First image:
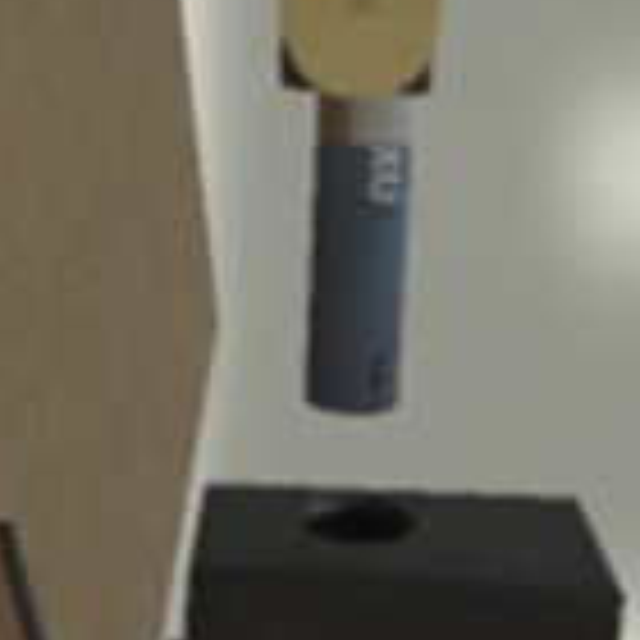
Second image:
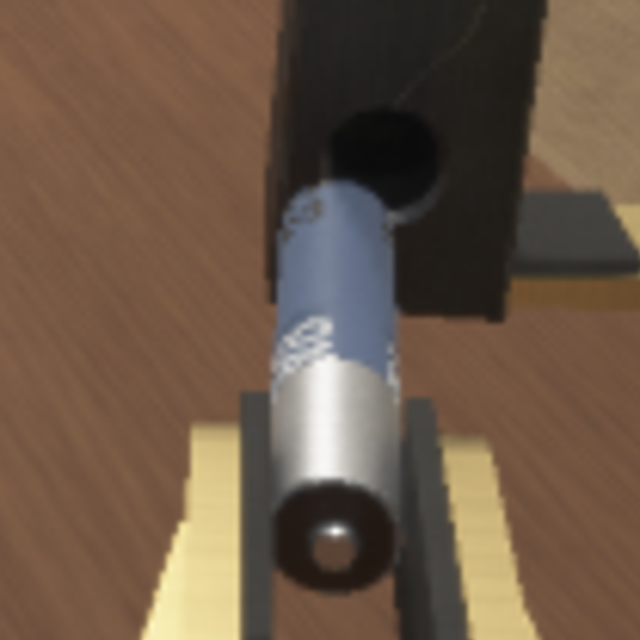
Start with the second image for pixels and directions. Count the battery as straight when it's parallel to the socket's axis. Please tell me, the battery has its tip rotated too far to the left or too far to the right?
Too far to the right.
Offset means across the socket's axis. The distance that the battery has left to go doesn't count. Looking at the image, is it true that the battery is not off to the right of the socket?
Yes
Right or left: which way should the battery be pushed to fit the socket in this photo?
It should be pushed to the right.
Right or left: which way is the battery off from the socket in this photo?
It's off to the left.
